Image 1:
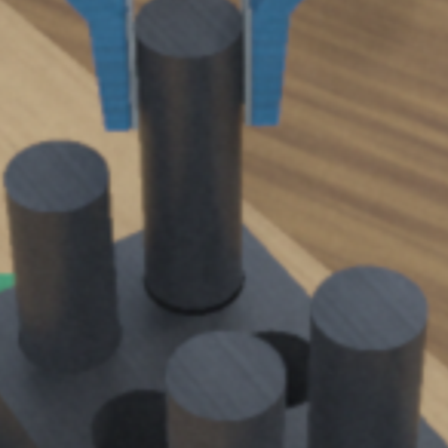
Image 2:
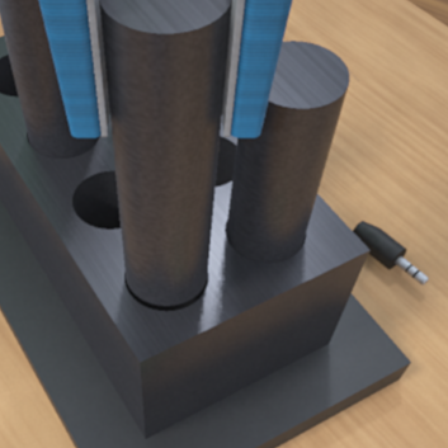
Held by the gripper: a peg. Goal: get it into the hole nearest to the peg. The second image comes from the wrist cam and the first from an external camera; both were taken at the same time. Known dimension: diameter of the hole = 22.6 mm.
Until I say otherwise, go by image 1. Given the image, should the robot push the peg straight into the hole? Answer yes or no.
Yes. It's lined up and straight, so push it straight in.
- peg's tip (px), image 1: (193,273)
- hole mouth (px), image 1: (193,279)
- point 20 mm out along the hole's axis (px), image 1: (192,214)
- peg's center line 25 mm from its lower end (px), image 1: (191,191)
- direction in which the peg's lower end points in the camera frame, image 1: [0.07, 0.75, 0.66]
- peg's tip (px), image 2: (166,271)
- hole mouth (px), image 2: (166,276)
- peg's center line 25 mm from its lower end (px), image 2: (166,201)
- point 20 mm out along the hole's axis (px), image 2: (166,223)
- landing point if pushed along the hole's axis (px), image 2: (166,276)
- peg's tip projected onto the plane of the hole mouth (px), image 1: (193,279)
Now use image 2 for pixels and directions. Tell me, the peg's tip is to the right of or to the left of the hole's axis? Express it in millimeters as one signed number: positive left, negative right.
0
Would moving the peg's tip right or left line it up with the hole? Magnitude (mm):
0 mm
